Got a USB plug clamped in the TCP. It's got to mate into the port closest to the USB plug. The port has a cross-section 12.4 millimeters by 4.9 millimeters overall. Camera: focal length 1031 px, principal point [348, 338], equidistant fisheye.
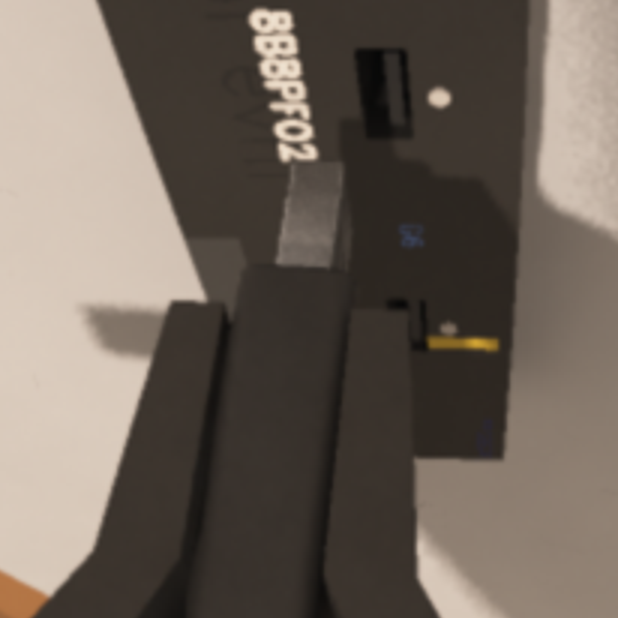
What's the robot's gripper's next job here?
Tilt the USB plug's tail end 6.6° towards the camera, pivoting on its tip. Twist it 2.9° counterclockwise, as seen from its tail end. Shift the USB plug 4.5 mm right and 3.2 mm towards the camera. Then push it straight in.
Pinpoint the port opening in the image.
[384, 95]
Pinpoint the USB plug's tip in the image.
[324, 196]
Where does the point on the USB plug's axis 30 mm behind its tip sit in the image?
[279, 514]
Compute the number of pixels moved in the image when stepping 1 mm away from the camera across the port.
7.3
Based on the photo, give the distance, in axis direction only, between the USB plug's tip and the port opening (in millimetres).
10.6 mm
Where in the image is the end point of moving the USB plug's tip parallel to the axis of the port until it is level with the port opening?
[336, 113]
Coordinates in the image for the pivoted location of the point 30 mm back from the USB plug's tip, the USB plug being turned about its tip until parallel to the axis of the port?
[284, 500]
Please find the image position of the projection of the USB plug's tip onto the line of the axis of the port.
[376, 179]
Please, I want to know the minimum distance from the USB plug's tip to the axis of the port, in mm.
5.5 mm
